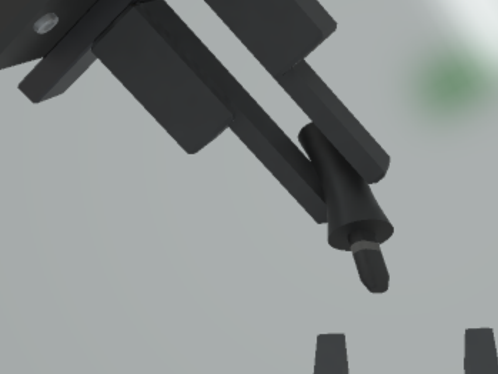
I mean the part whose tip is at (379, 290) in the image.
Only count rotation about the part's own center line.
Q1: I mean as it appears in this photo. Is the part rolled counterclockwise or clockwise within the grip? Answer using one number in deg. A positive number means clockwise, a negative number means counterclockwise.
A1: -9.7

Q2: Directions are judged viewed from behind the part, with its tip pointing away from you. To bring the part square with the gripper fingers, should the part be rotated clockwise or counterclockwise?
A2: Counterclockwise

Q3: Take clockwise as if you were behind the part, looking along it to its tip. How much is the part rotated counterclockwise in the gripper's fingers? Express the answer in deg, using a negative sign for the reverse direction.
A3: -9.7

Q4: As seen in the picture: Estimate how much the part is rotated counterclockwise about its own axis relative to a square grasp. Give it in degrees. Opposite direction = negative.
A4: 9.7
